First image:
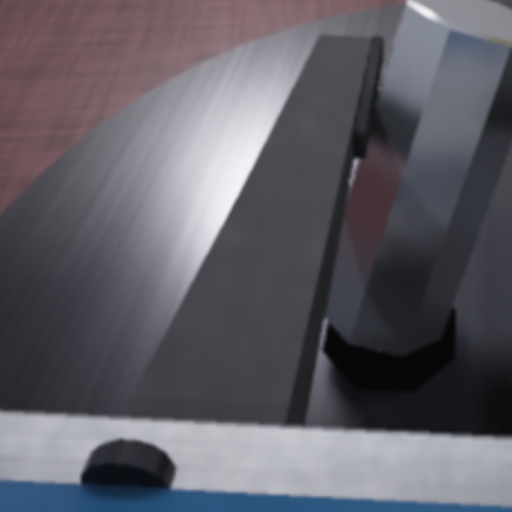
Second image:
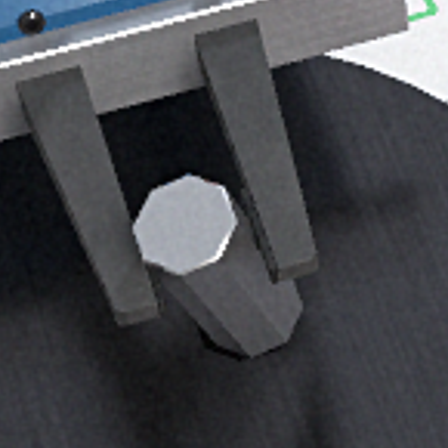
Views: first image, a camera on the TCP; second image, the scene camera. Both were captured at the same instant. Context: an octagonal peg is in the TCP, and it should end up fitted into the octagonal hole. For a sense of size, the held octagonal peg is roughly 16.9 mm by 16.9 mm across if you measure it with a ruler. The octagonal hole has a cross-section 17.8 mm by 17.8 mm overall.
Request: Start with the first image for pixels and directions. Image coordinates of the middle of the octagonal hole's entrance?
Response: [391, 330]
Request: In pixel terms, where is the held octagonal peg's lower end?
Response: [379, 308]
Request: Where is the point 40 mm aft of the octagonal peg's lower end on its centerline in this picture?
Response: [469, 37]
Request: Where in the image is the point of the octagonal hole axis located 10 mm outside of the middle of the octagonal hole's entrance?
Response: [390, 281]
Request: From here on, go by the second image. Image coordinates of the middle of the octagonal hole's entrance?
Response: [246, 319]
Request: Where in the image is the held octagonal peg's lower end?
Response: [254, 310]
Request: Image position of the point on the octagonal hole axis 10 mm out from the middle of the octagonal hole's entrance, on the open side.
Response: [240, 284]
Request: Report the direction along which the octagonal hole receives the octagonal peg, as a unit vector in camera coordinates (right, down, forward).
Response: [0.05, 0.70, 0.72]
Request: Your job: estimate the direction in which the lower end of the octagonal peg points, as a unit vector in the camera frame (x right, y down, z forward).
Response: [0.20, 0.40, 0.89]
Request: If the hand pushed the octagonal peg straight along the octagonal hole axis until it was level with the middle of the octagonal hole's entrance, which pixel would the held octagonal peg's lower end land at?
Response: [256, 321]
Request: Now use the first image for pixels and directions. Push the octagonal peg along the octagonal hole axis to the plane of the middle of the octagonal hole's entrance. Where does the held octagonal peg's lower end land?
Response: [379, 323]
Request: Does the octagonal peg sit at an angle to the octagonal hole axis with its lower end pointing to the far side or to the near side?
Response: Near side
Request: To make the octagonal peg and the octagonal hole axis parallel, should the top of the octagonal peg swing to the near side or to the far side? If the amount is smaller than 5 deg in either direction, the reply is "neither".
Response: Near side
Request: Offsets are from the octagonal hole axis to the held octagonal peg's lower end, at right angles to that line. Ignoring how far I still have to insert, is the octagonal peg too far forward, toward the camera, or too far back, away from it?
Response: It's too far back.
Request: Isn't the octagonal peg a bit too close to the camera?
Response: No
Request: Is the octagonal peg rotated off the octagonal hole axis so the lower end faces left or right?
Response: Left
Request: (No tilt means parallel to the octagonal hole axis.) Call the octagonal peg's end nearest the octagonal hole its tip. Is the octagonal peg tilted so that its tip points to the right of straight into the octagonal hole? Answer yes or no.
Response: no
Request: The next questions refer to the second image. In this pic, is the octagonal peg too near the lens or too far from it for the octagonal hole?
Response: Too near
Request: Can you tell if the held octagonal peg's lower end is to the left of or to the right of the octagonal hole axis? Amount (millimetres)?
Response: Right, 1.7 mm
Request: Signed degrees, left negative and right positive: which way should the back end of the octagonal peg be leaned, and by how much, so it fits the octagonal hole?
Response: +12°
